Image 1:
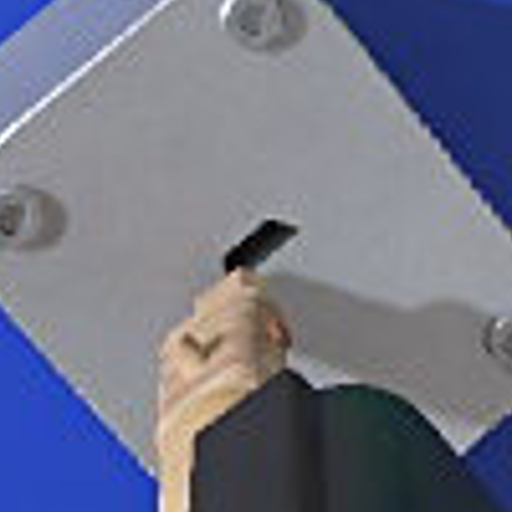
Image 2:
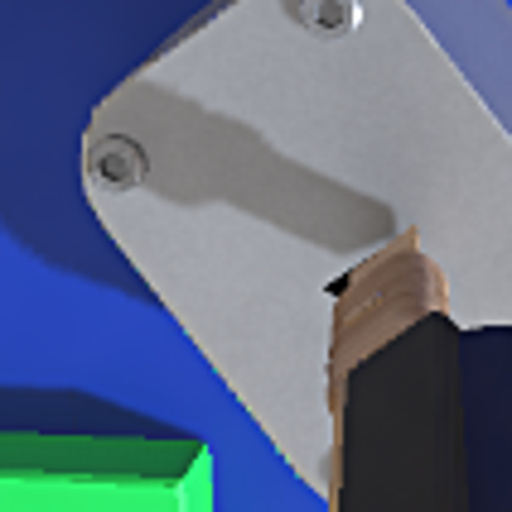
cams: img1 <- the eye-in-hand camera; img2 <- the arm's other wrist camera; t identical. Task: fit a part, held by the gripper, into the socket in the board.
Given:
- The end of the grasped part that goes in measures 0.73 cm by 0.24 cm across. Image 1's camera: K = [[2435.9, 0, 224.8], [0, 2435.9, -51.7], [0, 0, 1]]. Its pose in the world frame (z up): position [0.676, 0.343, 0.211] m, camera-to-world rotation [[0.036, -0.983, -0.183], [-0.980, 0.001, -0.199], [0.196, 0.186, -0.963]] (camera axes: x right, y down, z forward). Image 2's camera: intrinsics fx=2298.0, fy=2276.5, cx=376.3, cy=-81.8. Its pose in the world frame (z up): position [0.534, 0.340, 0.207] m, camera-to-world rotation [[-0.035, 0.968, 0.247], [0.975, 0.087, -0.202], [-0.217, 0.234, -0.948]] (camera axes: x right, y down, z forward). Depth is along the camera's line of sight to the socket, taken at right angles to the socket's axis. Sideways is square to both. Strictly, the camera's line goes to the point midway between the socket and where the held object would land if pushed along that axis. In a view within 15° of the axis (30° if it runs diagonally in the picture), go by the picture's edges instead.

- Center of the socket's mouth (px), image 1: (255, 248)
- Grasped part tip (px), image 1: (225, 294)
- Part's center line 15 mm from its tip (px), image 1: (223, 364)
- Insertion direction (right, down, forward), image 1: [-0.20, -0.19, 0.96]
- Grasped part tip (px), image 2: (391, 257)
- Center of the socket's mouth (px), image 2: (363, 278)
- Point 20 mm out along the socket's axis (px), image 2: (307, 373)
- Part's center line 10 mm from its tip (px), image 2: (390, 300)
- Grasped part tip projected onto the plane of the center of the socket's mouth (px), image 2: (395, 248)
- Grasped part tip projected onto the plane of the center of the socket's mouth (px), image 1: (221, 286)

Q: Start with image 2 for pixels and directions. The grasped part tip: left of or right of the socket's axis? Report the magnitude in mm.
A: 1 mm right

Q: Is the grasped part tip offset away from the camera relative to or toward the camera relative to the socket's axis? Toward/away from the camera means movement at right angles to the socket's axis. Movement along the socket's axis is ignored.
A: Toward

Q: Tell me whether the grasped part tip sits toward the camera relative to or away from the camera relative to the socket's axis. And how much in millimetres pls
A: 4 mm toward

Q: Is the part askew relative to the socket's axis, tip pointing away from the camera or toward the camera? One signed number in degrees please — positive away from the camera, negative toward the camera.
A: 6.9

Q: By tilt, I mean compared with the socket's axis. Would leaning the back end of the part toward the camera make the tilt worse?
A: Yes

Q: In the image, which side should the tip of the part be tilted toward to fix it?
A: Right

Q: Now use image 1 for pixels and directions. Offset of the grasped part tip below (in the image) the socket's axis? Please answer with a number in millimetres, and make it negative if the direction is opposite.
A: 3

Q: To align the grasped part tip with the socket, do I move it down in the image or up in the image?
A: Up
